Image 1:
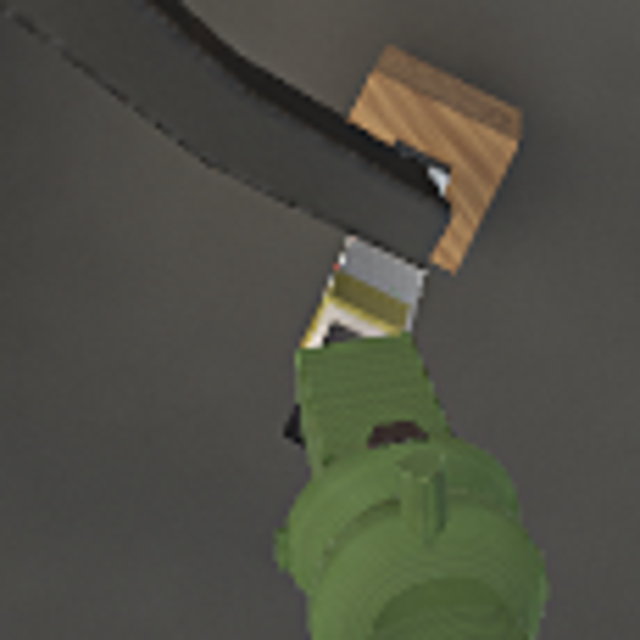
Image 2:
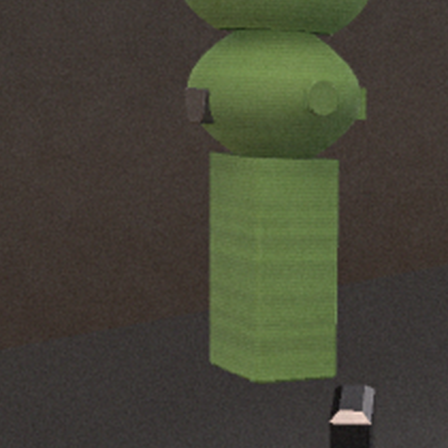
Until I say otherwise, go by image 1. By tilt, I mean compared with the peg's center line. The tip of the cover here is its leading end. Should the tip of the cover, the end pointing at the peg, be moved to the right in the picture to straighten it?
Yes
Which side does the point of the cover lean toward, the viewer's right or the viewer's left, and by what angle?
The viewer's left, 17°
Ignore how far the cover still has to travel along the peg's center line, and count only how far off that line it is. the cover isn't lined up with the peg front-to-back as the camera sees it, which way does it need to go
back, away from the camera
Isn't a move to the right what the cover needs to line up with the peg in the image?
No
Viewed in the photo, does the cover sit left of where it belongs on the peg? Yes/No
No
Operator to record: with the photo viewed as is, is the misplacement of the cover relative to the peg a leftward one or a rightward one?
Rightward
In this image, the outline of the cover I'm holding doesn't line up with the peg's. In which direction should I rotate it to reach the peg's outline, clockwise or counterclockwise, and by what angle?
Clockwise, 30°.
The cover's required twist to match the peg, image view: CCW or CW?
CW
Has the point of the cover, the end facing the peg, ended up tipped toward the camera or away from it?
Toward the camera
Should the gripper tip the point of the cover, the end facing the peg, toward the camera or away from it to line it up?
Away from it
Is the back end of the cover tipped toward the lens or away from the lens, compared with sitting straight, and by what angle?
Away from the lens, 2°
